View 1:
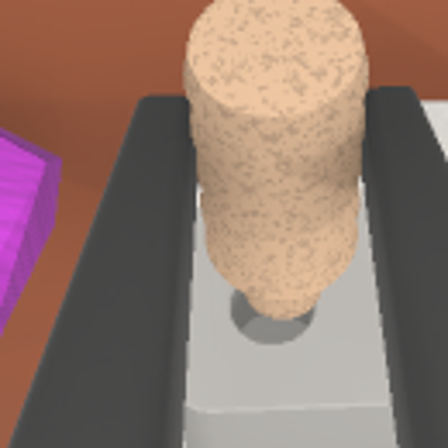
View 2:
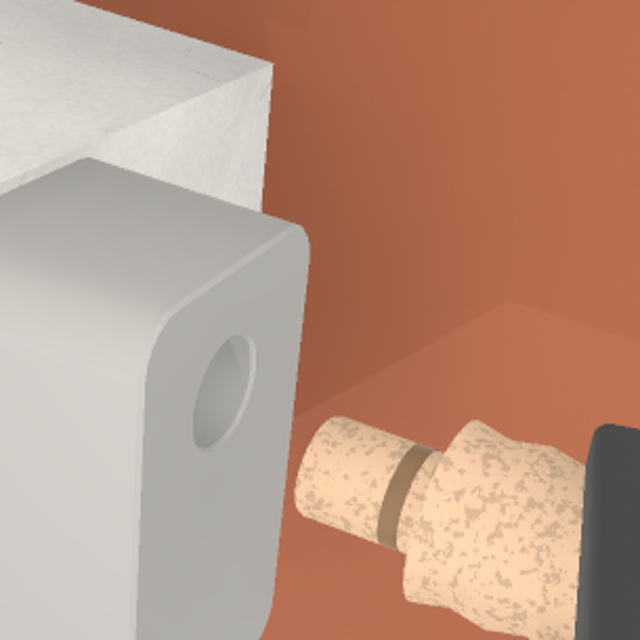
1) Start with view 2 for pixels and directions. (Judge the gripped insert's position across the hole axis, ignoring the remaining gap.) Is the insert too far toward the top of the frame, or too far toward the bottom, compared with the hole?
Too far toward the bottom

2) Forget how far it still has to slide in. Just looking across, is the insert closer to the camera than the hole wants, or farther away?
closer
